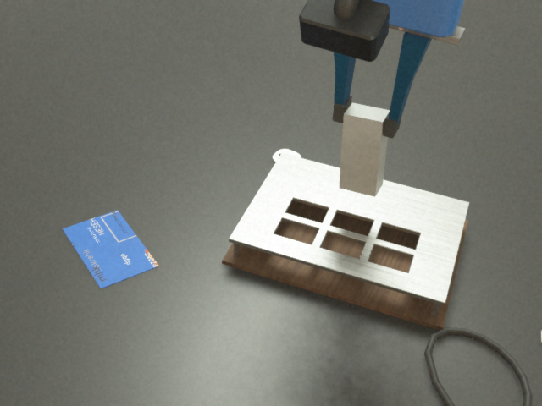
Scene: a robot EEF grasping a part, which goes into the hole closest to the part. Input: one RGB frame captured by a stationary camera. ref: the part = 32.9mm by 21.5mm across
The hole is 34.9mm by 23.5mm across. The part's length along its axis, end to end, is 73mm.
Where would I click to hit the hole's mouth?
[352, 222]

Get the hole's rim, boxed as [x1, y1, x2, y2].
[330, 209, 374, 235]

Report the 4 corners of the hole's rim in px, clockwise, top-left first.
[337, 209], [374, 219], [368, 235], [330, 225]

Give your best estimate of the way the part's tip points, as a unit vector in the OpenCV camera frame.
[0.00, 0.82, 0.57]

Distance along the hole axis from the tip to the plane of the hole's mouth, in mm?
36 mm

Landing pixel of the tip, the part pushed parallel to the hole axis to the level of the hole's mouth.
[355, 217]

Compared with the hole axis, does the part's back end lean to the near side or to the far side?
far side

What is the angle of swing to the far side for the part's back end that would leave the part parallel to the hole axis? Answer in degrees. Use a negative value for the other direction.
-4

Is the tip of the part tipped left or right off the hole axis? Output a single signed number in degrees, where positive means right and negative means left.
5

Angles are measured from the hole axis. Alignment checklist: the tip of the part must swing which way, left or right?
left

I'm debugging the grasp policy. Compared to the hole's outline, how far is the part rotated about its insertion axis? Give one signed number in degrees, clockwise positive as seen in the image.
5°

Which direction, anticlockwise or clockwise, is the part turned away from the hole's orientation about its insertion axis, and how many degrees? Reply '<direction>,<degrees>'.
clockwise,5

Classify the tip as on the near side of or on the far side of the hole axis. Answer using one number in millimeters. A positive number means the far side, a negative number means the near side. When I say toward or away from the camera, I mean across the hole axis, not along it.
8

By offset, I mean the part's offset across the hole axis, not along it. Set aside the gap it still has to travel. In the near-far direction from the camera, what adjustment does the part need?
Move it nearer the camera.
